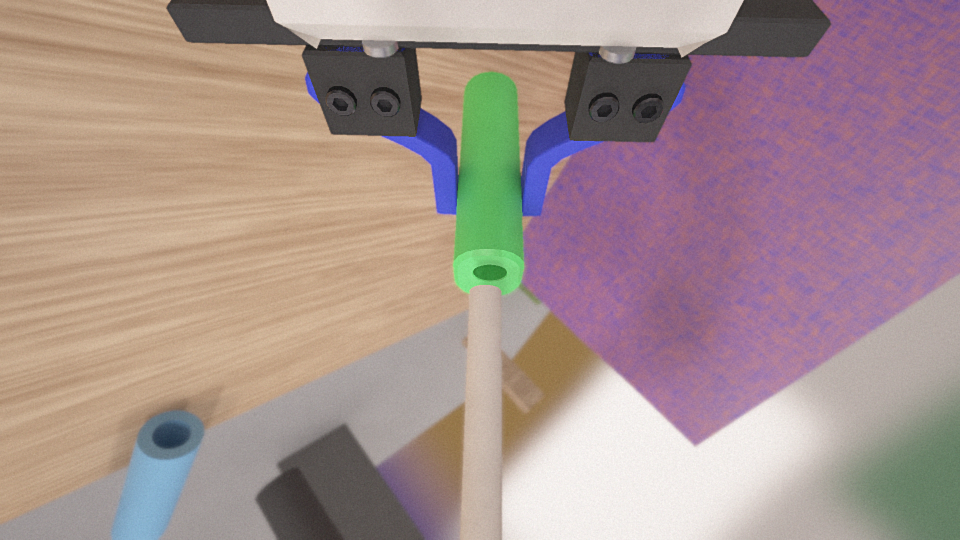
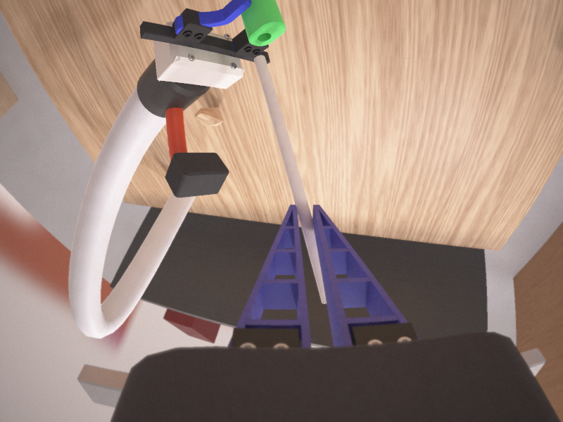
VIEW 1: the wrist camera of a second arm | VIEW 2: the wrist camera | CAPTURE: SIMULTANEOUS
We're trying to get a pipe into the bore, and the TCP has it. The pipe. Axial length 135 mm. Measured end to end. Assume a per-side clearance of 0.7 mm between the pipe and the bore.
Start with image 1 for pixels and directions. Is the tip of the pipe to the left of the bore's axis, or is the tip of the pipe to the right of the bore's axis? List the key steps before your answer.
Tip at (485, 291), bore at (489, 273)
Gap along the axis ≈ 8.8 mm
Pushed straight in, it lands at (486, 254)
Its miss has a component of 4.1 px to the left
Scale that way ≈ 4.6 px/mm
Offset = 4.1 / 4.6 = 0.9 mm
So: Left
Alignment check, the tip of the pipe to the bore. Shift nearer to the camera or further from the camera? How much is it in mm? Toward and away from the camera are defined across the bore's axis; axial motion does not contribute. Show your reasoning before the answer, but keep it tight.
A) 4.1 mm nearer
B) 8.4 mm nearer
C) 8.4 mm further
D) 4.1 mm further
Image 1: tip at (485, 291), bore at (489, 273)
Image 2: tip at (259, 58), bore at (264, 37)
Let g be the gap along the axis, d the offset away from image 1's camera, and s the offset to the right in image 1
s ≈ -0.9 mm
In image 1 it looks 3.6 mm out along the axis: 0.88 g + 0.48 d = 3.6
In image 2 it looks -6.2 mm across the axis (right is positive): 0.8 d - 0.61 s = -6.2
Solving: g = 8.7 mm, d = -8.4 mm
So: C
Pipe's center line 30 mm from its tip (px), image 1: (482, 460)
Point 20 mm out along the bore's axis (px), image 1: (488, 360)
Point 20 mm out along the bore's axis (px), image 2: (273, 66)
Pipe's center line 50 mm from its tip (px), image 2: (283, 139)
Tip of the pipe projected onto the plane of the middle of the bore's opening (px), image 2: (255, 46)
